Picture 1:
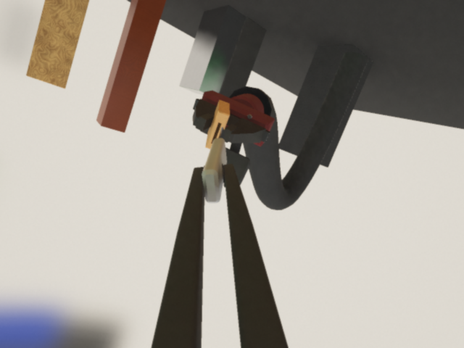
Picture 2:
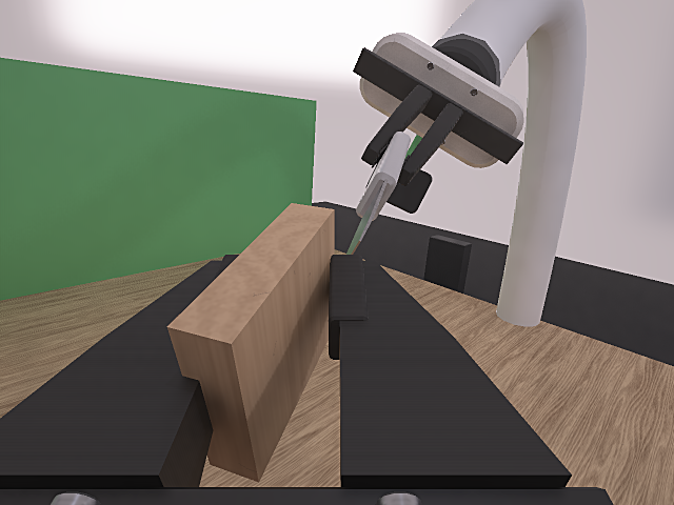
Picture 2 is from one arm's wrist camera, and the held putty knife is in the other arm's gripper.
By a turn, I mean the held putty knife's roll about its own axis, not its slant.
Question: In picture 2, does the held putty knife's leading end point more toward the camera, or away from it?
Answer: Toward
